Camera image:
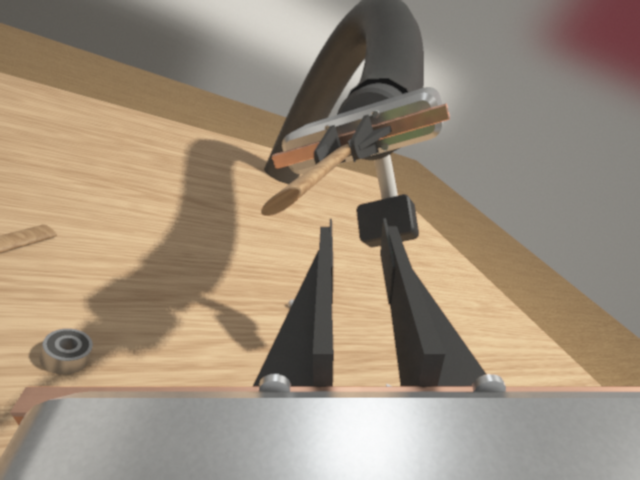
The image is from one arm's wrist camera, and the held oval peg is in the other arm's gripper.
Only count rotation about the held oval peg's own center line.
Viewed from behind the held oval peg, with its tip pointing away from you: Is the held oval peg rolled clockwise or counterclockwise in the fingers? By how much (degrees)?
clockwise, 16 deg
